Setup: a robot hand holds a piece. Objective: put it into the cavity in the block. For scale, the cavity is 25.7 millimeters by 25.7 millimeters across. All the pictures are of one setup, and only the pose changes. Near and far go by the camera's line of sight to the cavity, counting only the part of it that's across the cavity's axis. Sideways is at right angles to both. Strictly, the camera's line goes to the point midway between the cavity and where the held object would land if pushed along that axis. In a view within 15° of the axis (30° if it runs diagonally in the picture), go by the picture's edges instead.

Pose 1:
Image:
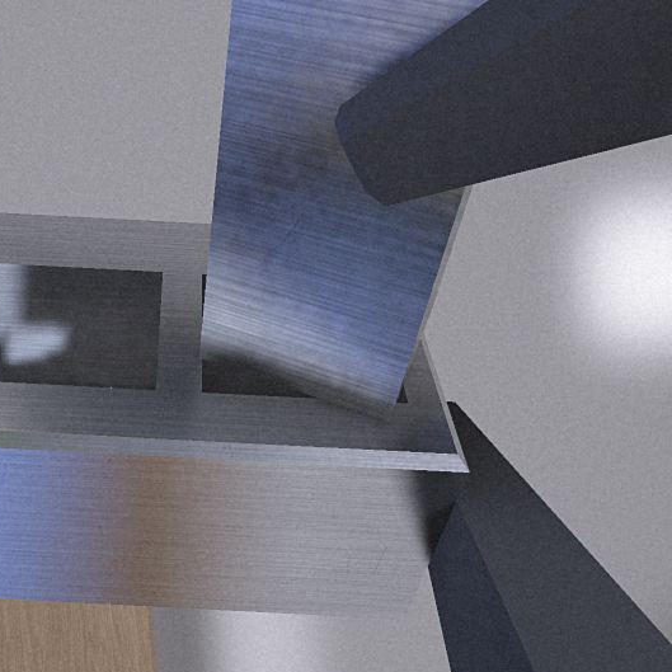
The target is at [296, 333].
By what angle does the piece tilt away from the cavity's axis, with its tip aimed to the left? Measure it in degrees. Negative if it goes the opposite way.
0
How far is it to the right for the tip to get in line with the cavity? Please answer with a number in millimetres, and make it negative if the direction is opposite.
-3.2
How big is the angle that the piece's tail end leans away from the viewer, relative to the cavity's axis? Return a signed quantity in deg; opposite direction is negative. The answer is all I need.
0

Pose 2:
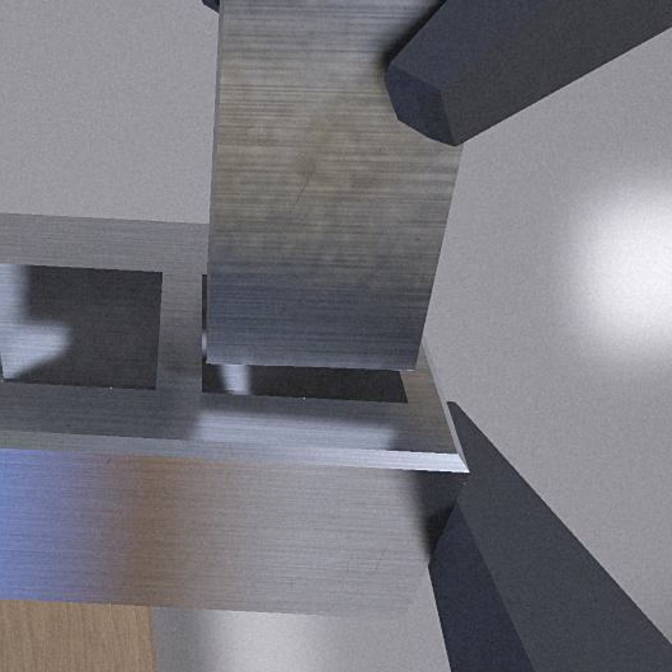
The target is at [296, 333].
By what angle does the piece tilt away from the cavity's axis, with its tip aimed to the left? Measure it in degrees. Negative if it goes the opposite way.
-4
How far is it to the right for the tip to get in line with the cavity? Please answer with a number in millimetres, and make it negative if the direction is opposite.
-0.2
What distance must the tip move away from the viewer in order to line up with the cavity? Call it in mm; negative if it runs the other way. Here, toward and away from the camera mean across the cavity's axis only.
0.0
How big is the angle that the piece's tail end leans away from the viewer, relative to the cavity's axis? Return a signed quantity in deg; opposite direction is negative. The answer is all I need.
9

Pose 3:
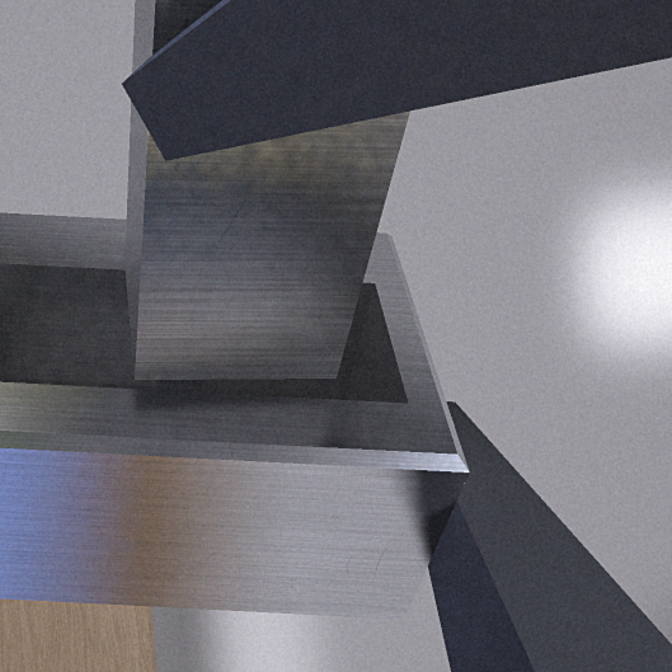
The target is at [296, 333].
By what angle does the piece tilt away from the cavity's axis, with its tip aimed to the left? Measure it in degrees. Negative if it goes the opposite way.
1
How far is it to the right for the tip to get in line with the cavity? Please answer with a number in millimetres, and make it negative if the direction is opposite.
10.1
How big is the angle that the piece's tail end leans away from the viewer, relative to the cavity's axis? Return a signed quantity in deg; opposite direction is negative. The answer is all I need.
1

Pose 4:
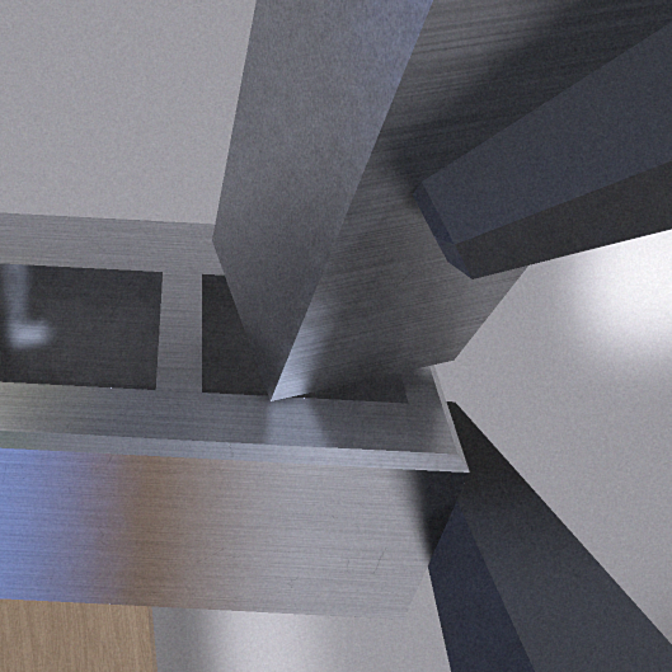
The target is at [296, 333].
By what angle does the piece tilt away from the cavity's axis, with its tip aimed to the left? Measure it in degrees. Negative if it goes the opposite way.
6
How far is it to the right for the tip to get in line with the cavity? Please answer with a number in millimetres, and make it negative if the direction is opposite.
-3.4
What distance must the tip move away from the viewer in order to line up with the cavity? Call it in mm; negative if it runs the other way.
-1.7
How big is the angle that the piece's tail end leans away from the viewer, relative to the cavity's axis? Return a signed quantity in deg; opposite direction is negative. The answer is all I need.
-19

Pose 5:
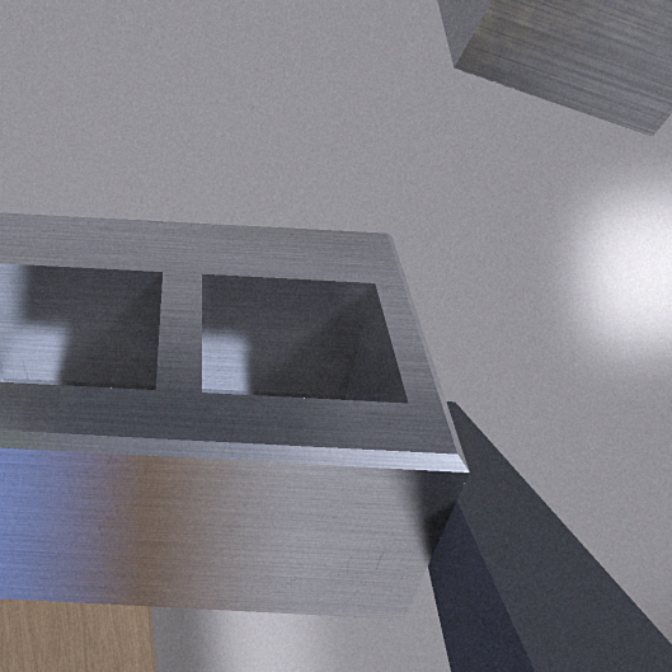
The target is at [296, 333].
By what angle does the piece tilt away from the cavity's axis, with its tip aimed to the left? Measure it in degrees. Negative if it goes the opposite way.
15
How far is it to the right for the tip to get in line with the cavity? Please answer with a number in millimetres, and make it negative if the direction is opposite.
-19.5
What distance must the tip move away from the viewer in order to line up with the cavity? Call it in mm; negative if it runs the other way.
-23.8
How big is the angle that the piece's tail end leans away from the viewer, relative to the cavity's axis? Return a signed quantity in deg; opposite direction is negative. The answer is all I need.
-2

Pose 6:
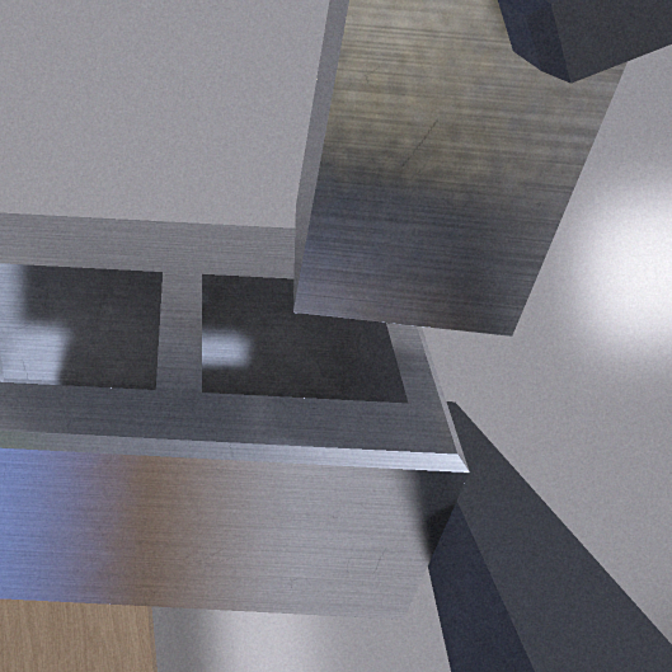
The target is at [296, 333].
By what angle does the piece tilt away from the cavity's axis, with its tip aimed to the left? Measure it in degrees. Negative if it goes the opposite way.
0
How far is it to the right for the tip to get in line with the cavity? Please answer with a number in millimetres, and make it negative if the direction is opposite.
-10.2
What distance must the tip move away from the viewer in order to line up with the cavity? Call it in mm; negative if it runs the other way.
-3.5
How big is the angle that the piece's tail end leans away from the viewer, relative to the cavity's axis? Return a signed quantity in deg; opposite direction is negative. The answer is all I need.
0

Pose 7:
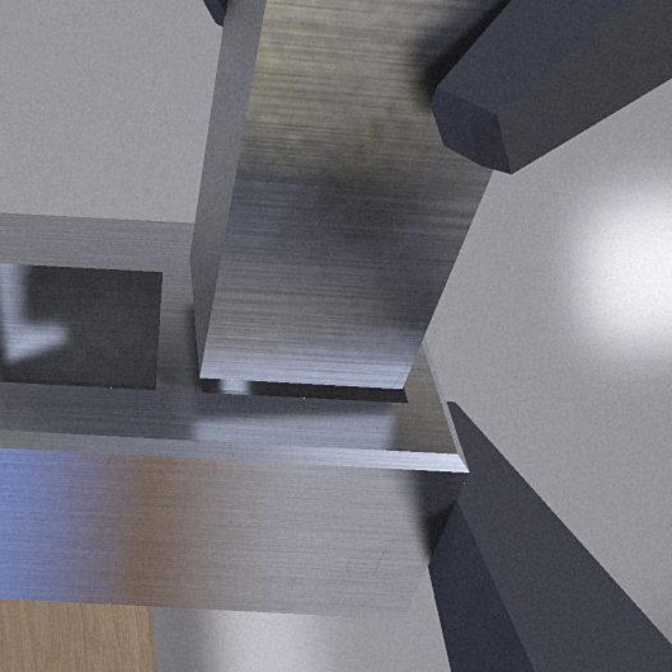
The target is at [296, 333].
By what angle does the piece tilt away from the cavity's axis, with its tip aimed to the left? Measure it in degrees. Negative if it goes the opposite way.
3
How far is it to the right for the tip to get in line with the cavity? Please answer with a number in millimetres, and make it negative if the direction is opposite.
1.4
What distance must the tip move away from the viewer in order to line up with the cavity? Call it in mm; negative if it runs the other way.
1.3
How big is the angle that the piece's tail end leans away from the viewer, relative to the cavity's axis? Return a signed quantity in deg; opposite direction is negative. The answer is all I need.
0
